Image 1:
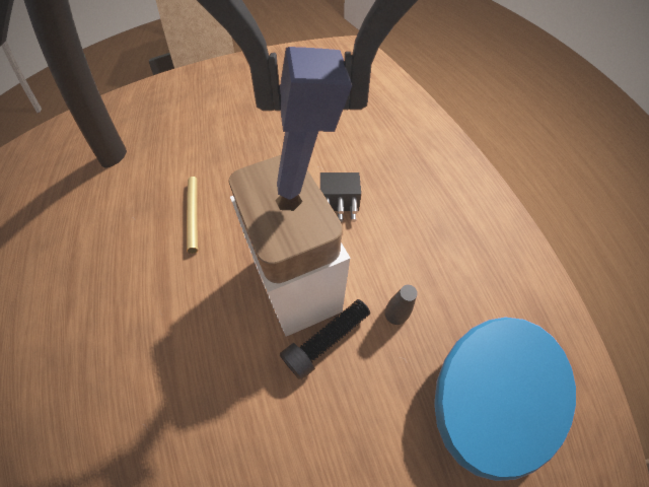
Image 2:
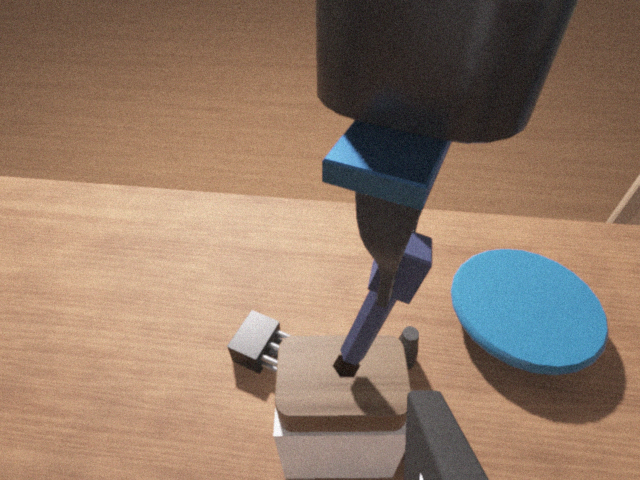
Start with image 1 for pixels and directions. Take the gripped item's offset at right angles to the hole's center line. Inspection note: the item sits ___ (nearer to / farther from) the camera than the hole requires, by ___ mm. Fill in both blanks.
Nearer to, 2.1 mm
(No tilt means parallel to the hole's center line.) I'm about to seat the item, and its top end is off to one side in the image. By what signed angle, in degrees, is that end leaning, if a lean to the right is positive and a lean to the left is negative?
10°
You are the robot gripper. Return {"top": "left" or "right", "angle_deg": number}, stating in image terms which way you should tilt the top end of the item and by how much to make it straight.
{"top": "left", "angle_deg": 10}
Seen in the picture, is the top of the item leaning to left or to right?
right
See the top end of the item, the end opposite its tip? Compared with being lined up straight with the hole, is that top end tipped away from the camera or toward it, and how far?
Toward the camera, 13 degrees.
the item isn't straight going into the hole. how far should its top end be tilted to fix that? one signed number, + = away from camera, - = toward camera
+13°
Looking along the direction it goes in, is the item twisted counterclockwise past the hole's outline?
No.
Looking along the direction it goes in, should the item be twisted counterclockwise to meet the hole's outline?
Yes.
